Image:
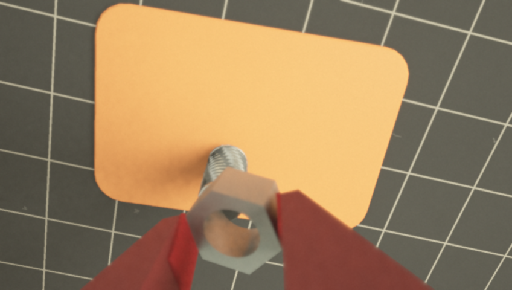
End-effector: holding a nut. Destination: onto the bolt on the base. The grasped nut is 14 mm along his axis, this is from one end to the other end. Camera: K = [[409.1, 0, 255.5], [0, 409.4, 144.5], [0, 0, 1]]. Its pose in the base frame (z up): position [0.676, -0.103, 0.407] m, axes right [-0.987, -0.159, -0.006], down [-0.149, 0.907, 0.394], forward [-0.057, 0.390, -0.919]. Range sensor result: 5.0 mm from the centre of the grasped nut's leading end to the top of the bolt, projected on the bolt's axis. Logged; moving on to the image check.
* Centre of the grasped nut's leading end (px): (245, 206)
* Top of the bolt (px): (221, 203)
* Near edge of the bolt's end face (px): (223, 183)
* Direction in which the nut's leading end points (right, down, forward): [0.27, -0.44, 0.86]
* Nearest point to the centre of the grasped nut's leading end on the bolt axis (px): (219, 211)
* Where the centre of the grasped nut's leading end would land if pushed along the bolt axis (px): (245, 198)

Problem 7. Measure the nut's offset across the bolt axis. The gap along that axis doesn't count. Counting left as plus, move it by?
7.7 mm

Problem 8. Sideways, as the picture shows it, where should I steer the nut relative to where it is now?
Further left

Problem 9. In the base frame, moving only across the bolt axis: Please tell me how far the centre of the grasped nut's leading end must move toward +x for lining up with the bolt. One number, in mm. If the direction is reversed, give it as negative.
7.6

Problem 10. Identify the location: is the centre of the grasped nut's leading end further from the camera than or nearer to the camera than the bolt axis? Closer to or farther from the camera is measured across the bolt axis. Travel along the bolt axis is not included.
Nearer

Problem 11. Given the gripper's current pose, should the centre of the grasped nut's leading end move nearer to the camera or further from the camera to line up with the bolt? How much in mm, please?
Further, 2.6 mm

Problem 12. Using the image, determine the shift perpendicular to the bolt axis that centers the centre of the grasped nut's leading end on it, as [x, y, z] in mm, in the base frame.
[7.6, 2.9, 0.0]

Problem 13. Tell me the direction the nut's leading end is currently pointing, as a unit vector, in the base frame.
[-0.25, -0.10, -0.96]

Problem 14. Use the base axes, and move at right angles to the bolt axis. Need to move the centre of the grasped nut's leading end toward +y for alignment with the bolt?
Yes

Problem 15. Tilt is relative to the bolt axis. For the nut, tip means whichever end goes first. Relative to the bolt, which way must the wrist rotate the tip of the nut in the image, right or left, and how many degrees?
Left, 15 degrees

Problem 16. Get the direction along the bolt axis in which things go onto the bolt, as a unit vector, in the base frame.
[0.00, 0.00, -1.00]

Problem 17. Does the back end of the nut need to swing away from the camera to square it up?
No

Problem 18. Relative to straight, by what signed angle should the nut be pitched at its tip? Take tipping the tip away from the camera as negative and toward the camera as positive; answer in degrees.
-6°
